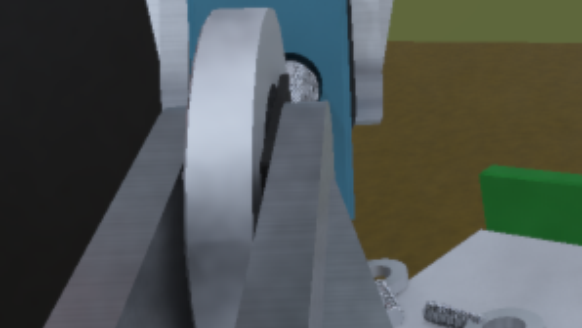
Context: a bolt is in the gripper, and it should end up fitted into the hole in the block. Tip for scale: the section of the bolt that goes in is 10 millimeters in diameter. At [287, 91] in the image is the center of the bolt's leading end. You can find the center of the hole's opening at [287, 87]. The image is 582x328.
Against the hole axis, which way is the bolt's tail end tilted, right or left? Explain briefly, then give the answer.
Leading end at [287, 91]
50 mm back along its center line: [241, 190]
If it were straight, that would be at [278, 206]
The difference has a component of 36.8 px left
At about 9.93 px/mm, that's 36.8 / 9.93 = 3.7 mm
Its tail end leans asin(3.7 / 50) = 4° that way, so its leading end points right
Final answer: Left
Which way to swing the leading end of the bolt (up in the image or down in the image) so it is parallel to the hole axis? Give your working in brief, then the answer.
Leading end at [287, 91]
50 mm back along its center line: [241, 190]
If it were straight, that would be at [278, 206]
The difference has a component of 16.6 px up in the image
At about 9.56 px/mm, that's 16.6 / 9.56 = 1.7 mm
Its tail end leans asin(1.7 / 50) = 2° that way, so its leading end points down in the image
Final answer: Up
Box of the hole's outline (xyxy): [251, 52, 322, 121]
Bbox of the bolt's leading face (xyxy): [256, 60, 318, 121]
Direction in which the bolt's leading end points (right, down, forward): [-0.03, -0.05, 1.00]
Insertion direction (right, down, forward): [-0.10, -0.09, 0.99]
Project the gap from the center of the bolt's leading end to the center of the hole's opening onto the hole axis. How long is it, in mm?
Can't tell exactly from nearly end-on: roughly 0 to 7 mm. A look from the side would help.
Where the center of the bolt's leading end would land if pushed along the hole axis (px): [287, 89]
